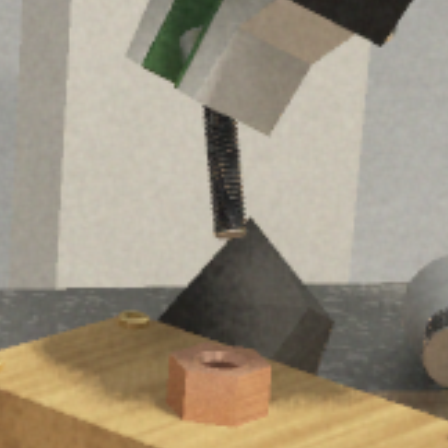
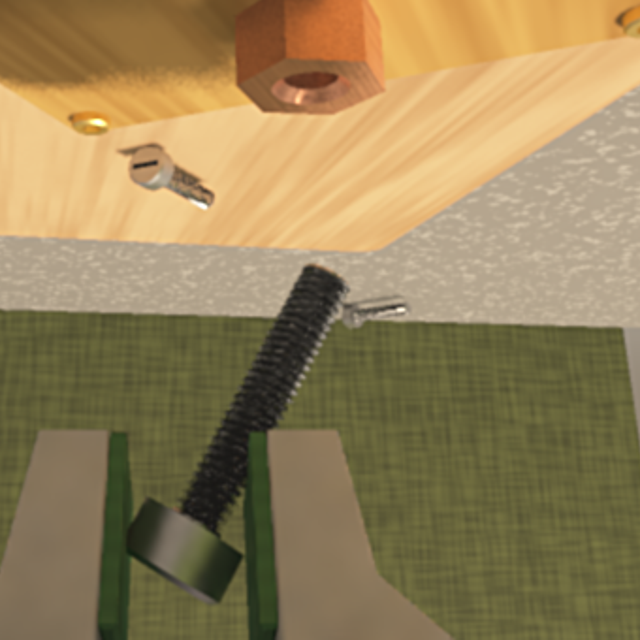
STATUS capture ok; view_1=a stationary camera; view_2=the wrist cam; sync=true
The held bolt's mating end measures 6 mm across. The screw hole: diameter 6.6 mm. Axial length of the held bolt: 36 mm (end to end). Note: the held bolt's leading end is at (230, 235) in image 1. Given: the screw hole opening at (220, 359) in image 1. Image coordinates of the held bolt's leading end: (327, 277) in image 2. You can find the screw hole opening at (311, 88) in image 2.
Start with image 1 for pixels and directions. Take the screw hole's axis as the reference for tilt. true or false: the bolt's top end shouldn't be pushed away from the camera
true
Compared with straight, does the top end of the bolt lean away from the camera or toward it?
away
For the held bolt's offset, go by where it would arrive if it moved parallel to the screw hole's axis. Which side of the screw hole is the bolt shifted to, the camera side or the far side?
The camera side, 0.9 mm.
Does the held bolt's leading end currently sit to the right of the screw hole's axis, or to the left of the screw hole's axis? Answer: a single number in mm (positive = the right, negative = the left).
0.2
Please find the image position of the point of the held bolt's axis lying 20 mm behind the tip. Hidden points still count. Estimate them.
(220, 121)
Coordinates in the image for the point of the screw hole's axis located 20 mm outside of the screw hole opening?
(228, 249)
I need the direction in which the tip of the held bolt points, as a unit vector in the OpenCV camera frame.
[0.09, 0.99, -0.12]
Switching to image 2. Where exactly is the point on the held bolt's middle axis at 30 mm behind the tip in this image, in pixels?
(195, 524)
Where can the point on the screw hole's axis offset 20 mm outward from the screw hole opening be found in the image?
(318, 251)
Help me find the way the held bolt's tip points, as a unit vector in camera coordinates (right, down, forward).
[0.50, -0.81, 0.32]
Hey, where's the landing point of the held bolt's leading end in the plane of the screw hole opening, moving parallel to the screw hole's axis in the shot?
(318, 89)
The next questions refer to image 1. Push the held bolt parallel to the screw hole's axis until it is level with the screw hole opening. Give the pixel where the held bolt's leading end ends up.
(221, 361)
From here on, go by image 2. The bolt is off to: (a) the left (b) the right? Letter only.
b
